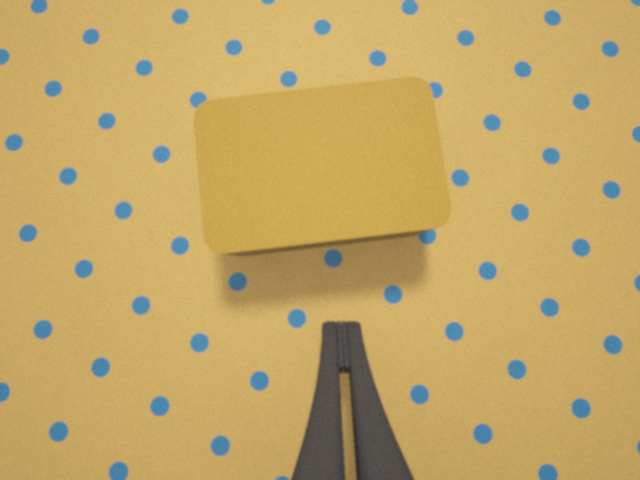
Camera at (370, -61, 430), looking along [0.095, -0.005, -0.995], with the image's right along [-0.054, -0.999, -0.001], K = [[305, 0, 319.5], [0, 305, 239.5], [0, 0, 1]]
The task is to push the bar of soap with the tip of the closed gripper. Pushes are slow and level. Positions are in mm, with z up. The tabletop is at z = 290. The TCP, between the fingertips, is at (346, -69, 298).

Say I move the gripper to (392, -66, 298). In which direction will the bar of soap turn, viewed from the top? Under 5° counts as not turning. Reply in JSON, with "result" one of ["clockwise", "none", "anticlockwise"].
{"result": "none"}
